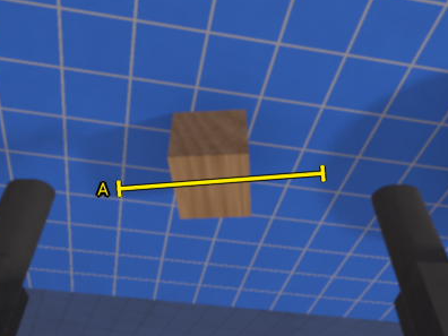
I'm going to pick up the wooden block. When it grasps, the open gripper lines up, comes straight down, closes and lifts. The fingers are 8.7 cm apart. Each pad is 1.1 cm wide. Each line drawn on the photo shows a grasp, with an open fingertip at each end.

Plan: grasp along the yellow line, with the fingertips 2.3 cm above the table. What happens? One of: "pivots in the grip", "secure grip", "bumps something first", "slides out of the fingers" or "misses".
secure grip
